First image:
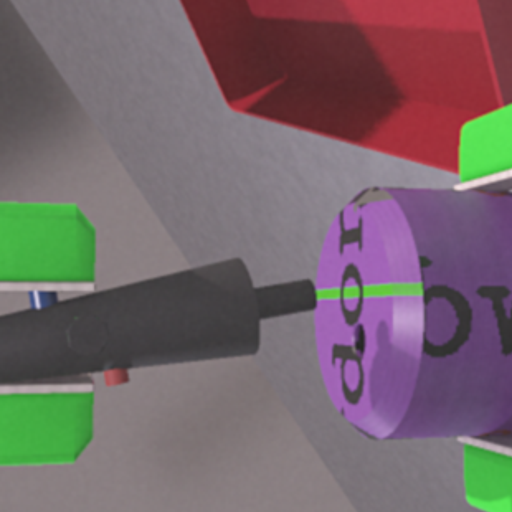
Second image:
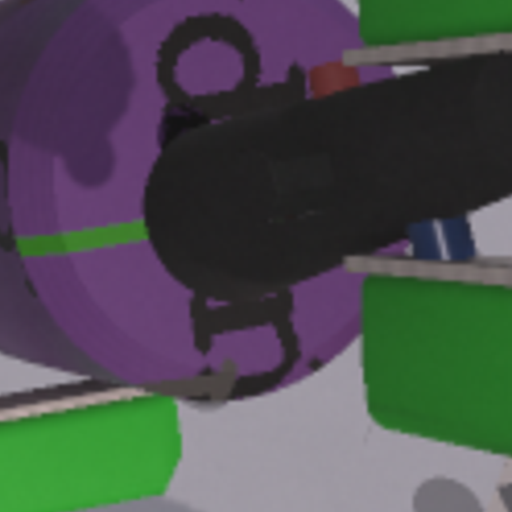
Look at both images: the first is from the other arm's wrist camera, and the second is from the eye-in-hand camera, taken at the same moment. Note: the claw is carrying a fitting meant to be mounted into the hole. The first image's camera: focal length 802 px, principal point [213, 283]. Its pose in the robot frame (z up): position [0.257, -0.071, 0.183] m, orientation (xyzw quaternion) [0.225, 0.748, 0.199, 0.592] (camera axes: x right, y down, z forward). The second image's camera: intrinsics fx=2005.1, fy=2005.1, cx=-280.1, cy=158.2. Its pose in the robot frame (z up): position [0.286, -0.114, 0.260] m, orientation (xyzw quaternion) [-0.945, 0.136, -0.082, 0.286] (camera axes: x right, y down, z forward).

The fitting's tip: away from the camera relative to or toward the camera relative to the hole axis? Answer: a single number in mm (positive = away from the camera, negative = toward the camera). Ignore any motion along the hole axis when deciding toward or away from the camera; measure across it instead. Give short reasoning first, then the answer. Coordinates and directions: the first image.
The first image: tip at [311, 294], hole at [358, 340]
The second image: tip at [173, 230], hole at [186, 135]
Let g be the gap along the axis, d the offset away from the first image's camera, and s the offset downward in the first image
s ≈ -5.3 mm
In the first image it looks 5.0 mm out along the axis: 0.93 g + 0.37 d + 0.01 s = 5.0
In the second image it looks -1.0 mm out along the axis: 0.45 g + 0.89 d - 0.11 s = -1.0
Solving: g = 7.7 mm, d = -5.7 mm
So: -5.7
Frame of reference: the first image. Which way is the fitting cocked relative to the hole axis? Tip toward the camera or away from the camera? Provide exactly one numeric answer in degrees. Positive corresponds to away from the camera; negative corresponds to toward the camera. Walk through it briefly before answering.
If it were straight, the fitting would be seen about 72° from end-on
It's seen about 71° from end-on
Its back end leans 72 - 71 = 1° toward the camera, so its tip points away from the camera
So: 1
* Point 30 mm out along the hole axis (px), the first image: [104, 342]
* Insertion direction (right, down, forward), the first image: [0.98, 0.01, 0.20]
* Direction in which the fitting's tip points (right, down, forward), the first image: [0.96, -0.16, 0.21]
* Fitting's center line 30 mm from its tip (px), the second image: [433, 144]
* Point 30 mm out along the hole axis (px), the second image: [450, 126]
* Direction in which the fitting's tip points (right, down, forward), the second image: [-0.20, 0.17, 0.96]
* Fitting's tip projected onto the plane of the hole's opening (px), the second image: [121, 227]
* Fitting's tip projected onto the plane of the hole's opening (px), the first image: [376, 294]
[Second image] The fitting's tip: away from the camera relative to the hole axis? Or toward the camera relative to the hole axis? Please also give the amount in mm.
Toward, 4.7 mm
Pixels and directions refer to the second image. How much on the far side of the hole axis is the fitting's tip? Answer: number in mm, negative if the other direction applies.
-4.7
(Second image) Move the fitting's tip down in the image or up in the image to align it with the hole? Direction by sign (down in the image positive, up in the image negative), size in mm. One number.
-6.1
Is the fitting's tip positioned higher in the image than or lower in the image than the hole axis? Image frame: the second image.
Lower
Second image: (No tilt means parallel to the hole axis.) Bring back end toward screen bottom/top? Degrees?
Toward screen bottom, 10°
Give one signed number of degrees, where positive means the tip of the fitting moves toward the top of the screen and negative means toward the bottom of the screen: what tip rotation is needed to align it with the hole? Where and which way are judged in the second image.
10
